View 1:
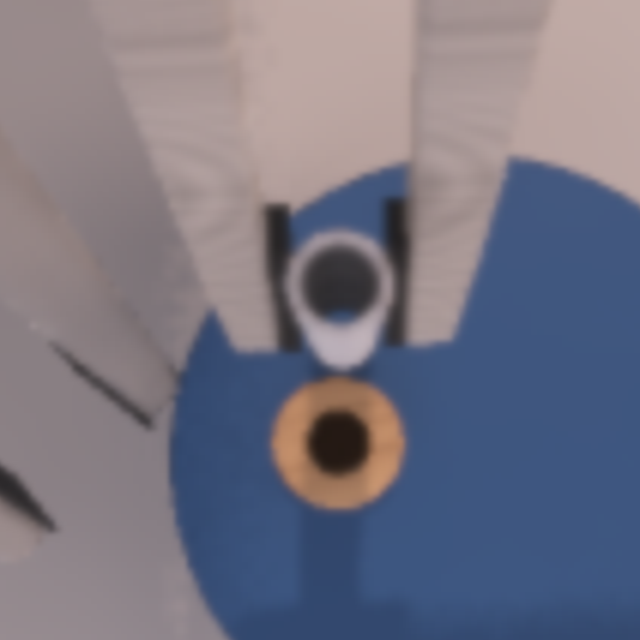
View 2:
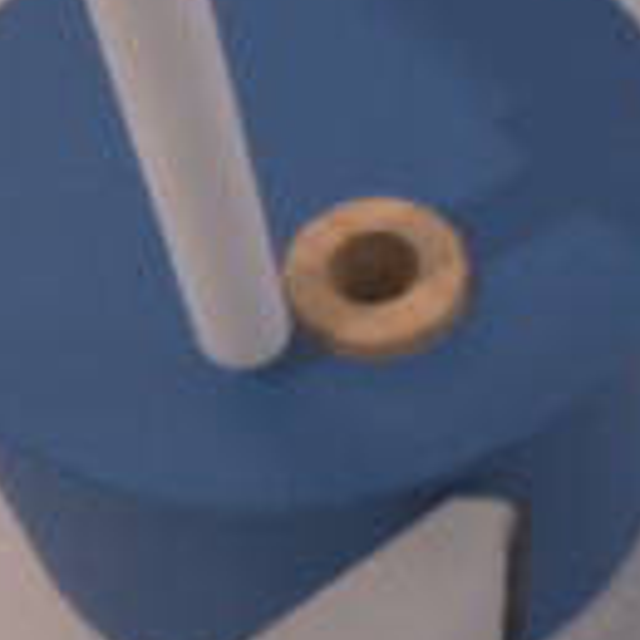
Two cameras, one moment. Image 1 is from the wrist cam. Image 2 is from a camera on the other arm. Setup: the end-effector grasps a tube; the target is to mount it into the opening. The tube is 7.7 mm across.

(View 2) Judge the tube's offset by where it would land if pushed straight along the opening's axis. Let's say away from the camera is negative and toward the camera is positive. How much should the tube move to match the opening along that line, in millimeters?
-4.9 mm
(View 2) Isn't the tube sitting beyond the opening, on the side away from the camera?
No
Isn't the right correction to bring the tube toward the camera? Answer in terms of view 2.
No
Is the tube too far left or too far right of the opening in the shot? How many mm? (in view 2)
Left, 12.2 mm
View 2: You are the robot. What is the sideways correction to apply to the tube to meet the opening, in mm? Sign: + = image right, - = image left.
+12.2 mm
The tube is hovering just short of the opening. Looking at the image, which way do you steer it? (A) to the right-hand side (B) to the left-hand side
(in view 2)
A
